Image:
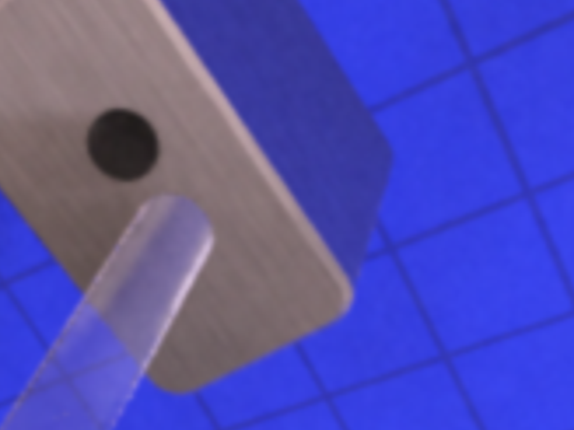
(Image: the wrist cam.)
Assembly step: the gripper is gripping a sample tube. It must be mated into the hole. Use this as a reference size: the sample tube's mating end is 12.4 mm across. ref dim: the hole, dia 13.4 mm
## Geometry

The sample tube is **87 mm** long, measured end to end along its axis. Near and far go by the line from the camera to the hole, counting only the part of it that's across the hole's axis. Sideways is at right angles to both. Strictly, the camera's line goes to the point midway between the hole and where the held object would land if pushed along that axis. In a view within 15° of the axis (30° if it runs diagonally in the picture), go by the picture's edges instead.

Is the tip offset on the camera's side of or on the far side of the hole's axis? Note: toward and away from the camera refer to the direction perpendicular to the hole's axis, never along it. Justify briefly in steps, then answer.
Tip at [175, 229], hole at [122, 145]
Gap along the axis ≈ 31.4 mm
Pushed straight in, it lands at [221, 141]
Its miss has a component of 55.6 px towards the camera
Scale that way ≈ 5.39 px/mm
Offset = 55.6 / 5.39 = 10.3 mm
Answer: Camera's side
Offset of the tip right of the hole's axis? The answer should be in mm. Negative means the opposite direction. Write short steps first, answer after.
Tip at [175, 229], hole at [122, 145]
Gap along the axis ≈ 31.4 mm
Pushed straight in, it lands at [221, 141]
Its miss has a component of 83.1 px right
Scale that way ≈ 5.78 px/mm
Offset = 83.1 / 5.78 = 14.4 mm
Answer: 14.4
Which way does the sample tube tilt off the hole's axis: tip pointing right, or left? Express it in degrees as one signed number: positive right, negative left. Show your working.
Tip at [175, 229]
50 mm back along its center line: [67, 411]
If it were straight, that would be at [78, 414]
The difference has a component of 10.5 px left
At about 7.76 px/mm, that's 10.5 / 7.76 = 1.4 mm
Its tail end leans asin(1.4 / 50) = 2° that way, so its tip points right
Answer: 2
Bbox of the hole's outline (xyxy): [86, 108, 159, 181]
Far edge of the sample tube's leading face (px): [158, 255]
